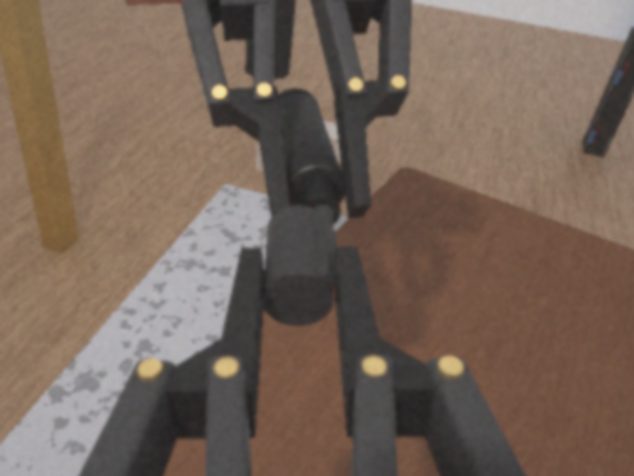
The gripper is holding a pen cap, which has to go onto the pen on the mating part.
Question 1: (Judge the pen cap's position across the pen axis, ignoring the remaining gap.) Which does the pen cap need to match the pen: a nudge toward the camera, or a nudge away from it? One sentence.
It needs a nudge away from the camera.
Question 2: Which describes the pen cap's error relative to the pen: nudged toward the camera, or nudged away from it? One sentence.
It's nudged toward the camera.
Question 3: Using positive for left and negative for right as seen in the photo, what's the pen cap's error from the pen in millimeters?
+9 mm
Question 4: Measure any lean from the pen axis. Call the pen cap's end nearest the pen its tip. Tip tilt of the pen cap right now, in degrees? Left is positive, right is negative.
-7°
